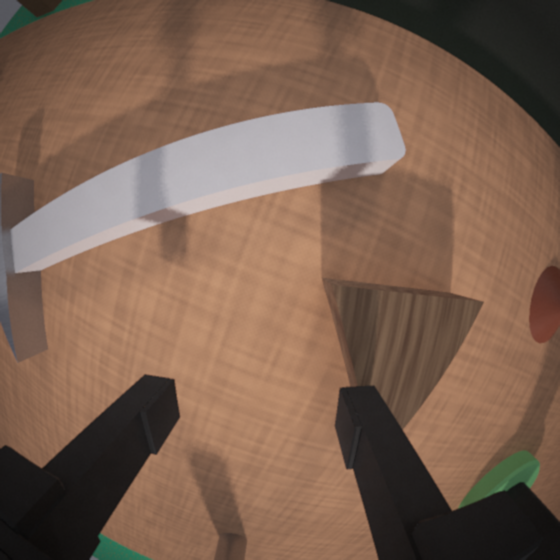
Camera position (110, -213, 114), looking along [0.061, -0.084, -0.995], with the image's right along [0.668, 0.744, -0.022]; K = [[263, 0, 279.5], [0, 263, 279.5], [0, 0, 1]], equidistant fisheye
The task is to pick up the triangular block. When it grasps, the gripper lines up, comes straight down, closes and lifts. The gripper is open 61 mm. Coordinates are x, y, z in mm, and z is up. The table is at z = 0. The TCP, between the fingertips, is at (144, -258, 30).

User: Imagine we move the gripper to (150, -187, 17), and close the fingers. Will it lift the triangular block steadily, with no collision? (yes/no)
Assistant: no

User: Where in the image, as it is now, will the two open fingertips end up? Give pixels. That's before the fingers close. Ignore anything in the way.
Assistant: (327, 284) and (460, 287)

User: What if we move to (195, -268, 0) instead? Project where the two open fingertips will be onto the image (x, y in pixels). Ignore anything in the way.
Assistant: (257, 441) and (367, 439)

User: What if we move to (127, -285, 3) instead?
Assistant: (143, 373) and (259, 385)

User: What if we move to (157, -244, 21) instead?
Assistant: (228, 391) and (376, 392)

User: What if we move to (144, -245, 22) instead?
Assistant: (204, 372) and (358, 376)

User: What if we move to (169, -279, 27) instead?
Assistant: (196, 453) and (332, 460)
